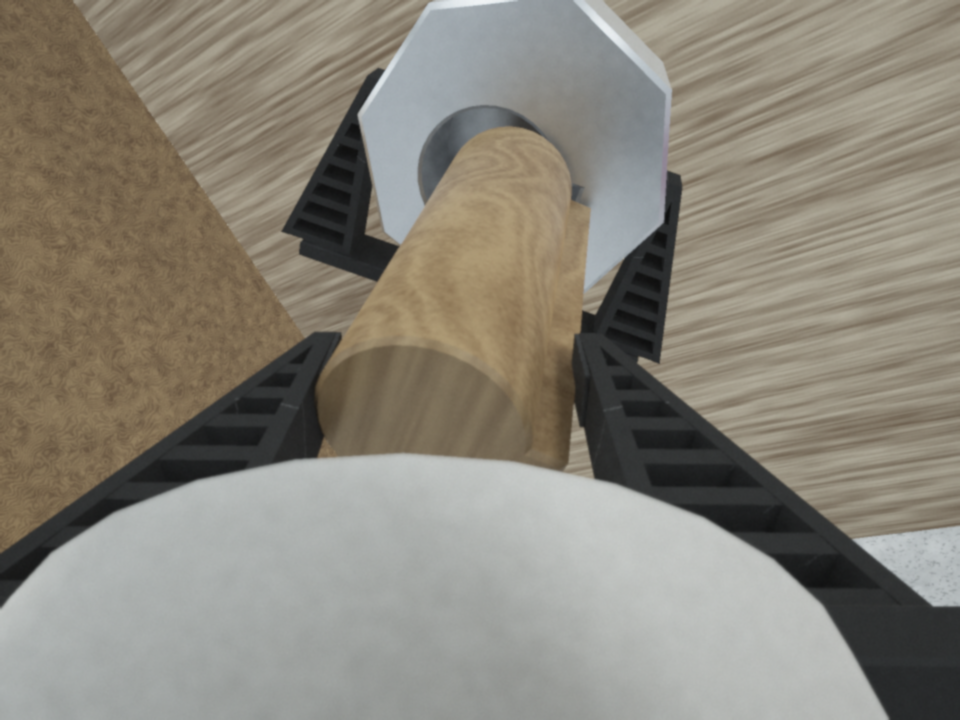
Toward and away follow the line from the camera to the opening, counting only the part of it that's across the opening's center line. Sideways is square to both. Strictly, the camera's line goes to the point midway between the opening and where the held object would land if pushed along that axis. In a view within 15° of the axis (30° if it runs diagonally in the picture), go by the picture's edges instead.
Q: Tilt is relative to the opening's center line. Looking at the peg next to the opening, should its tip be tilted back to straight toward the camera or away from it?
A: Its tip should be tilted back away from the camera.
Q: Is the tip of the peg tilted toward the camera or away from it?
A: toward
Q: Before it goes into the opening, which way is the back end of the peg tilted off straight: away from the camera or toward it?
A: The back end is tilted 2° away from the camera.
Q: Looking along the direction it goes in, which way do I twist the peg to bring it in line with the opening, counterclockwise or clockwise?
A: Twist it 4° counterclockwise.
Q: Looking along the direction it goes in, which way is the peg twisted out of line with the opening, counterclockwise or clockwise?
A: It's twisted 4° clockwise out of line.
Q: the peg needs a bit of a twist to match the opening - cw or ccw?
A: ccw
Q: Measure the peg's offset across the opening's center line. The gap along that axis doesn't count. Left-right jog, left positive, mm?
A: 6.3 mm
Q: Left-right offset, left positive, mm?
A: -6.3 mm
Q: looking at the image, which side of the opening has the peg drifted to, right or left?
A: right
